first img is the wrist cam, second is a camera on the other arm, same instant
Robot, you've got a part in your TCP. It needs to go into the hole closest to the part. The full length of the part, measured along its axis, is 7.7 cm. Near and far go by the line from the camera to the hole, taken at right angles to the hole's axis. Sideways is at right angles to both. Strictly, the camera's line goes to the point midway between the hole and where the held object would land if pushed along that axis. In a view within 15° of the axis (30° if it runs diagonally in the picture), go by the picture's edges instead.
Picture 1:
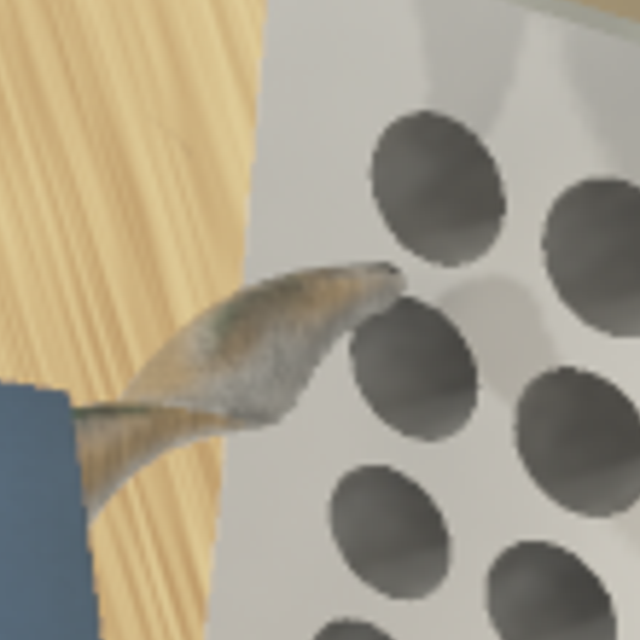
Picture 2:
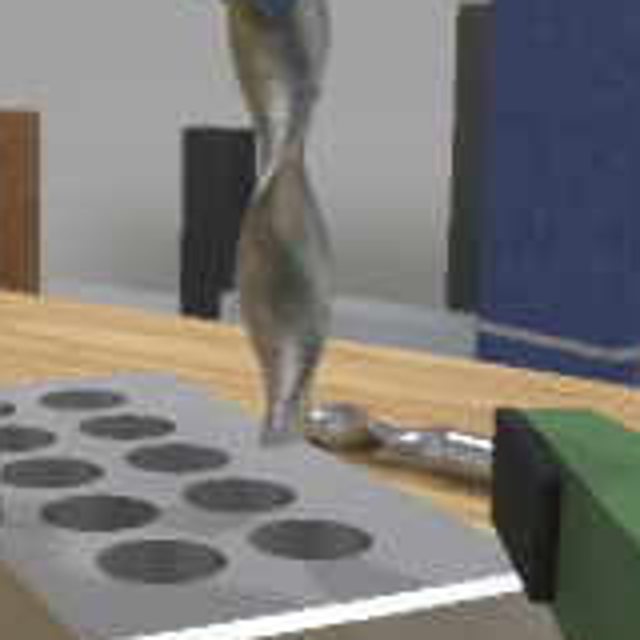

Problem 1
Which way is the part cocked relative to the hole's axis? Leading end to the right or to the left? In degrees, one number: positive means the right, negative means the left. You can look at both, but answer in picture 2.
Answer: 3

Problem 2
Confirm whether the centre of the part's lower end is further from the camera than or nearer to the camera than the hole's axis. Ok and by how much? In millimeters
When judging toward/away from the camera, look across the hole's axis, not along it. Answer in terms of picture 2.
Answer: further, 4.5 mm

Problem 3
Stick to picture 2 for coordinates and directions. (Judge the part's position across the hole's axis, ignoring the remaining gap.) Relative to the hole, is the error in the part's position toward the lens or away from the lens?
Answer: Away from the lens

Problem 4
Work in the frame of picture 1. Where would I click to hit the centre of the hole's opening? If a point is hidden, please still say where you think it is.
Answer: [436, 189]

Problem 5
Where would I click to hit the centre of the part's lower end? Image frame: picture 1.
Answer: [357, 291]

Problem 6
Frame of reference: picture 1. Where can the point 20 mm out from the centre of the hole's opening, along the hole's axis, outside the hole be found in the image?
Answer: [267, 281]

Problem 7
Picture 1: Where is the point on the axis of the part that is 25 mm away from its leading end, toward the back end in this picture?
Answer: [135, 434]

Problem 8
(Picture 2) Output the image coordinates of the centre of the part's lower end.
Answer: [288, 435]

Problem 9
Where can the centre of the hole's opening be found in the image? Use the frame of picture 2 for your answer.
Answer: [309, 539]

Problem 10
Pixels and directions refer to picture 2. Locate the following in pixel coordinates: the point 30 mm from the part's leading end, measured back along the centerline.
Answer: [280, 121]

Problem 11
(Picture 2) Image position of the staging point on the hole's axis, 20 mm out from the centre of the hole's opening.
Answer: [317, 331]

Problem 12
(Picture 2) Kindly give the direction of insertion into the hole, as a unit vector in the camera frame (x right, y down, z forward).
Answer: [-0.02, 0.96, 0.28]

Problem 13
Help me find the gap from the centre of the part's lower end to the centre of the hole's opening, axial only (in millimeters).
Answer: 8.9 mm

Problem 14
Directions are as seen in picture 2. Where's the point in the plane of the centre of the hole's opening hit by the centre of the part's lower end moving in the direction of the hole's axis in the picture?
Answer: [285, 523]

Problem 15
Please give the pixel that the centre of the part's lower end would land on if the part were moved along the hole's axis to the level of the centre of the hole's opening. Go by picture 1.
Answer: [428, 250]
